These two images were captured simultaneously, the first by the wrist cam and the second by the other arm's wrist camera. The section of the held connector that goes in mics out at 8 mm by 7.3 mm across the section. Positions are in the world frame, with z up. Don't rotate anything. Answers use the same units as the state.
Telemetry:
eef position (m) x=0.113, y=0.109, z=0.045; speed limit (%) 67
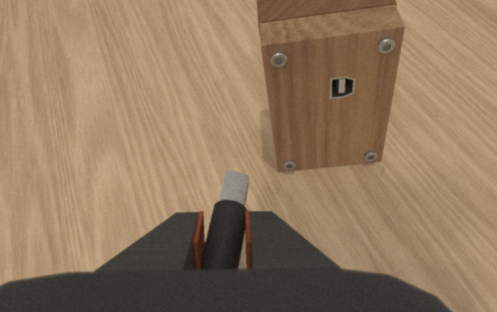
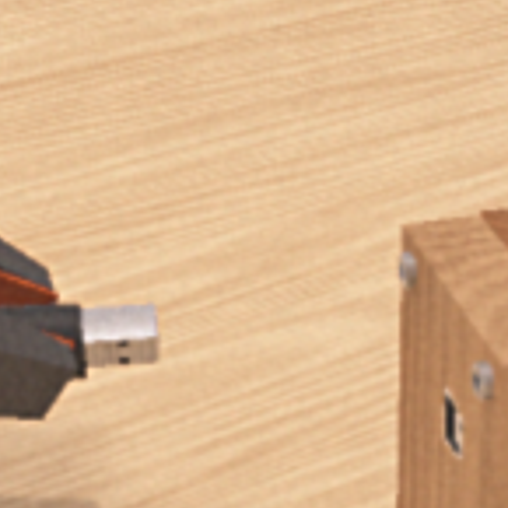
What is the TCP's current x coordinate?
0.113
